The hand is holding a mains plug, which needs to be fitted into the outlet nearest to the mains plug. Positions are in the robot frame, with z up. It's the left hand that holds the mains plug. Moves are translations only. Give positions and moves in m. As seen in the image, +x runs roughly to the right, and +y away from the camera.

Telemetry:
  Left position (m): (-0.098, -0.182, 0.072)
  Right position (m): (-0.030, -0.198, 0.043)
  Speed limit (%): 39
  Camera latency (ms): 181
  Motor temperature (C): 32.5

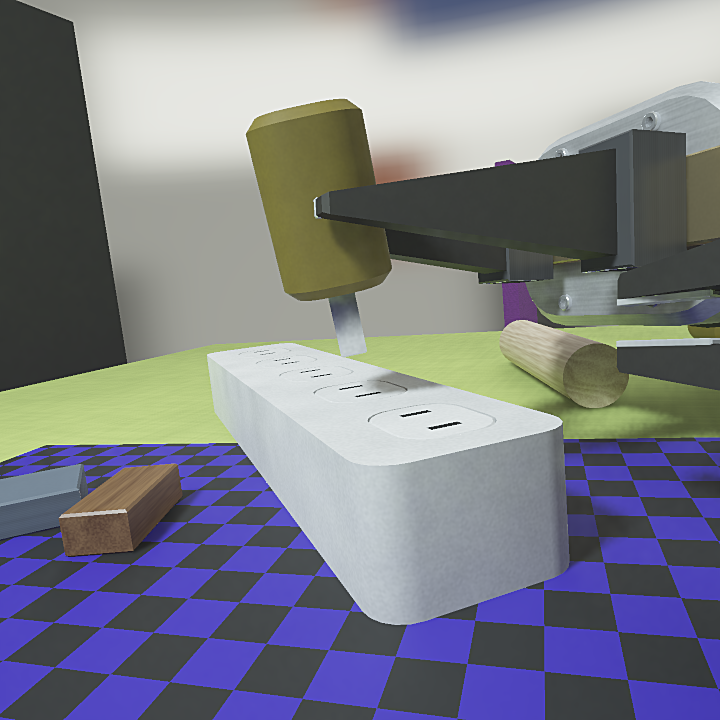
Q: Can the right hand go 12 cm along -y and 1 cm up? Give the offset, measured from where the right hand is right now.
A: (0.000, -0.120, 0.010)
